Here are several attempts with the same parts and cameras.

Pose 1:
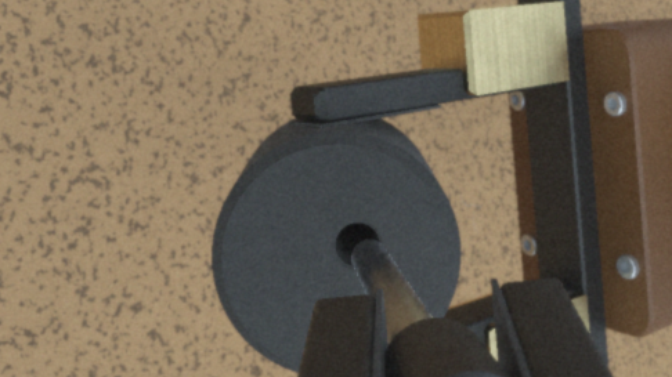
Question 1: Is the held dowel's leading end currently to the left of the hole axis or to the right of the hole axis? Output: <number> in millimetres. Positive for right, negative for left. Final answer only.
1.4
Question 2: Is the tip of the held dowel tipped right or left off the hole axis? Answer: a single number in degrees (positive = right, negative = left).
-5
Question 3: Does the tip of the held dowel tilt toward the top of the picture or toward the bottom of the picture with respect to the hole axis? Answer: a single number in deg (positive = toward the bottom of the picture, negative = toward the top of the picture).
3

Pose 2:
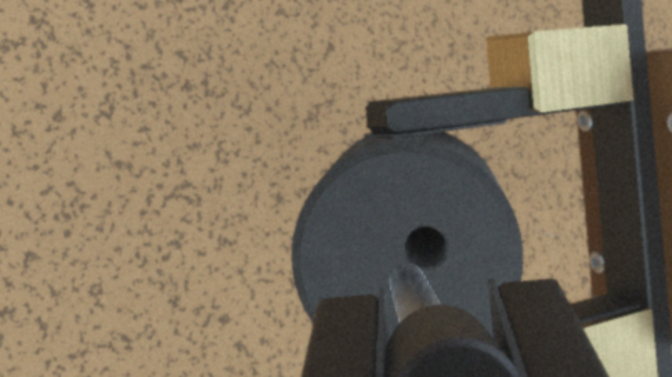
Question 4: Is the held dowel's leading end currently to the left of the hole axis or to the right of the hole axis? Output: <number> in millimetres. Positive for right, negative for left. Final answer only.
-2.6
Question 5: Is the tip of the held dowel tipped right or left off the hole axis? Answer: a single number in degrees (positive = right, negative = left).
-5
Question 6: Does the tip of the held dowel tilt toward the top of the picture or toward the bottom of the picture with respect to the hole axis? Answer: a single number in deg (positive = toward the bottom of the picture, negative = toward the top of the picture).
6

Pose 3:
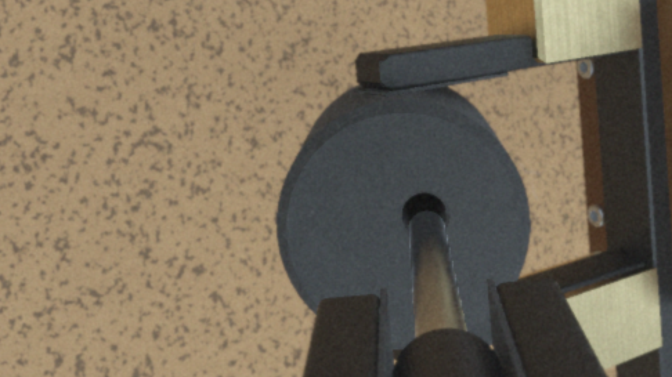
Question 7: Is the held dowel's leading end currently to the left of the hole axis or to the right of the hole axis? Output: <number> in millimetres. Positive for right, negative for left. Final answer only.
-0.1
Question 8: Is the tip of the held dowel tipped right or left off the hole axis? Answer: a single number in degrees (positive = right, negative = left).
0
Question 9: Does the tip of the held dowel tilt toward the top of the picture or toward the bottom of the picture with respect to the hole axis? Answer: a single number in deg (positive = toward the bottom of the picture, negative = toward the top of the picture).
0

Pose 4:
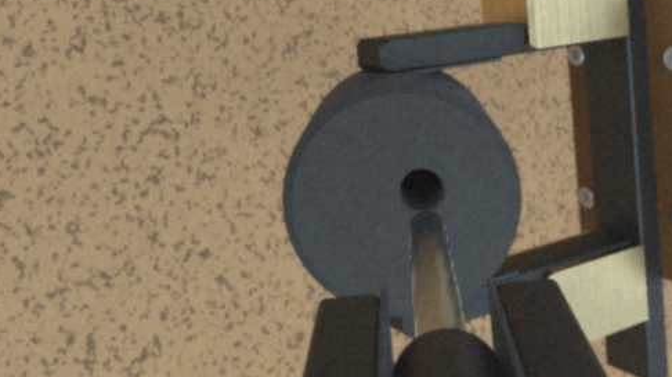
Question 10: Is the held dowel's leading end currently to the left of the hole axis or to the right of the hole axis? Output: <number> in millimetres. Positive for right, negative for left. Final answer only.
0.0
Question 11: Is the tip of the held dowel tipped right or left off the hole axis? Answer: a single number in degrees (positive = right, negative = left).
0
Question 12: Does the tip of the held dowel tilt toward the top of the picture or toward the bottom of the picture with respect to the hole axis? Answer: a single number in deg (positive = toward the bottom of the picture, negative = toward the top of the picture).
0

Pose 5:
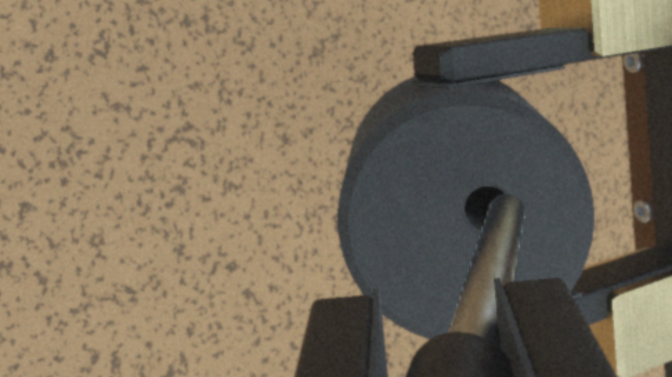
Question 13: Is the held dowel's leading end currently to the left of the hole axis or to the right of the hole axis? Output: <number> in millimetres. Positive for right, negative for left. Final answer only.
1.3
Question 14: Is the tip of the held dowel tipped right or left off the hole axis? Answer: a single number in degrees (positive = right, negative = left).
11
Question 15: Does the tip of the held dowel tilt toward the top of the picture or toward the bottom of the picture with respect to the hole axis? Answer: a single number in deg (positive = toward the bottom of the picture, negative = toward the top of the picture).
-3

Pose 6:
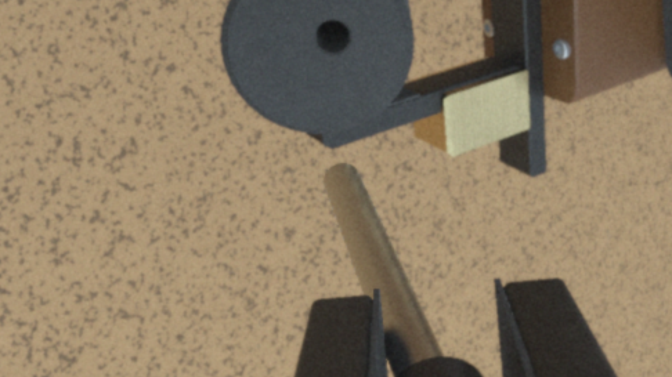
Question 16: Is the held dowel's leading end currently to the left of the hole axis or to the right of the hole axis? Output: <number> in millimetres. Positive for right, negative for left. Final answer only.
4.1
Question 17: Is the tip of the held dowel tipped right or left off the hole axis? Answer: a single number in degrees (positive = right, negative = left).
-11
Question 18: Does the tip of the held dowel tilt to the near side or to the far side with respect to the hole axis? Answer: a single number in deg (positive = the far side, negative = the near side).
3

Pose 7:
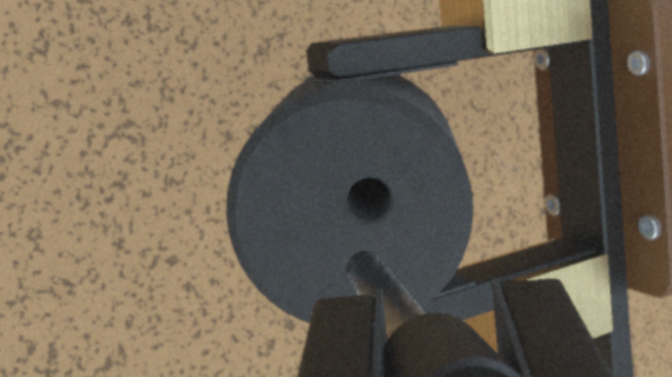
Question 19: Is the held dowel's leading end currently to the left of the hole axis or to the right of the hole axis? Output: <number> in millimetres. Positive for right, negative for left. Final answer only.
-0.1
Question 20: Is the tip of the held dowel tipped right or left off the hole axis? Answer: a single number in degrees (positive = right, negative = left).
-9
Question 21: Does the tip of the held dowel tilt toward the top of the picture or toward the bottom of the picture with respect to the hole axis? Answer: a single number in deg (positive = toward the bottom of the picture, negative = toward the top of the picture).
8
